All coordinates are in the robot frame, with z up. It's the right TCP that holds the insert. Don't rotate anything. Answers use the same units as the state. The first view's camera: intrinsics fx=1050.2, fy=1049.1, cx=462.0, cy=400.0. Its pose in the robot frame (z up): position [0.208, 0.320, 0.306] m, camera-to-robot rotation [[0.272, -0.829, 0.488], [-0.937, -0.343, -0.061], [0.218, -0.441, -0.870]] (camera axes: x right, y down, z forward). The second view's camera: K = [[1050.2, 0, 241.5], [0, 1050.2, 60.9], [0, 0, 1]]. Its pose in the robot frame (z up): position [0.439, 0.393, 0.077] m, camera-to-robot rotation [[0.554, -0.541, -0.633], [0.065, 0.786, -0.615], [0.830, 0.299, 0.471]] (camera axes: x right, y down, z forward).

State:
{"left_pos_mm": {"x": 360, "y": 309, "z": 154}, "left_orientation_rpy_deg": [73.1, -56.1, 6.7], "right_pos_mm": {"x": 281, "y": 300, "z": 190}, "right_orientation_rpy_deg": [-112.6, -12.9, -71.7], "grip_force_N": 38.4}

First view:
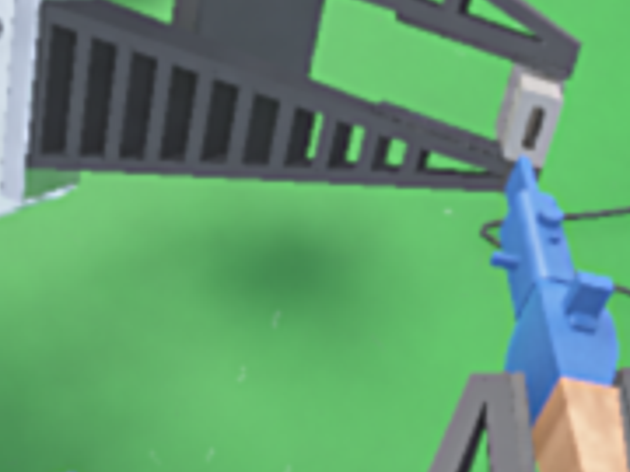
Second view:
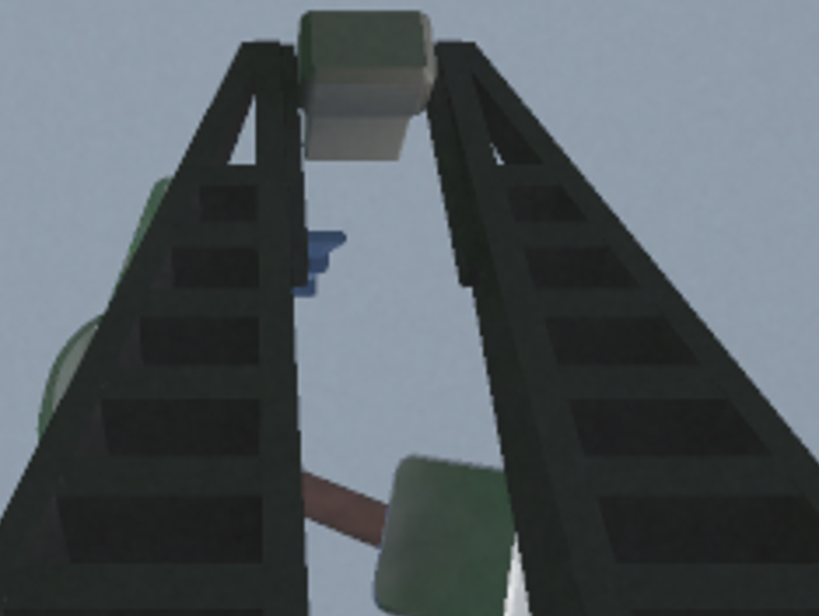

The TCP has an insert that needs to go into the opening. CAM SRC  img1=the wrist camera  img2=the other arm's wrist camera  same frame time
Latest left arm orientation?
[73.1, -56.1, 6.7]

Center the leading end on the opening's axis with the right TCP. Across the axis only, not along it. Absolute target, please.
{"x": 282, "y": 297, "z": 192}

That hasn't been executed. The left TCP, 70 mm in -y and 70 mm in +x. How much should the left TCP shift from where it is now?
{"x": 70, "y": -70, "z": 0}
